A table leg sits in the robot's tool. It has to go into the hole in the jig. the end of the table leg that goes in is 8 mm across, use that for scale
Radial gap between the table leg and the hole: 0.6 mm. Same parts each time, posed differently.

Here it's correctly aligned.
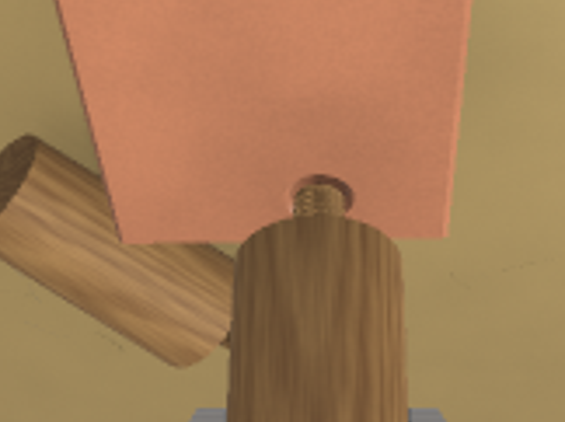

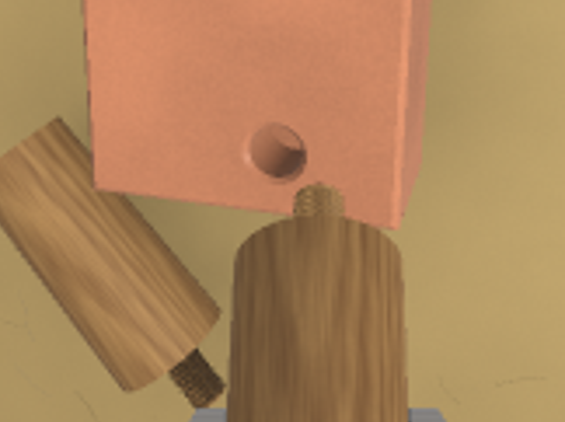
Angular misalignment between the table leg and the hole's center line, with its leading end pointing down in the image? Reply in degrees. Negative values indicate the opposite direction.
-23
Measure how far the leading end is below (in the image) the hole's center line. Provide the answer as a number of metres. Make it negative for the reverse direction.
0.0042
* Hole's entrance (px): (274, 153)
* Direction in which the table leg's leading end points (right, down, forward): [-0.01, -0.66, 0.75]

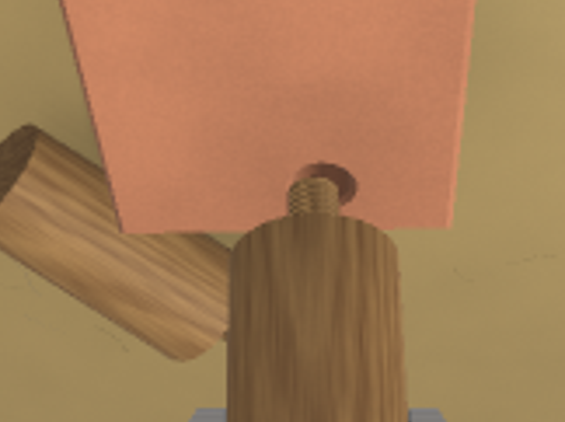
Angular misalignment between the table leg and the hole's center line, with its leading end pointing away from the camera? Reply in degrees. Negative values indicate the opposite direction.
-3
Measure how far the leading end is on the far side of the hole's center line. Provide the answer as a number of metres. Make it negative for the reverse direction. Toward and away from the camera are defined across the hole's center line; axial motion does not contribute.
0.0006
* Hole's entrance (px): (321, 187)
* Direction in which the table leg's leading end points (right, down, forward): [-0.03, -0.70, 0.72]
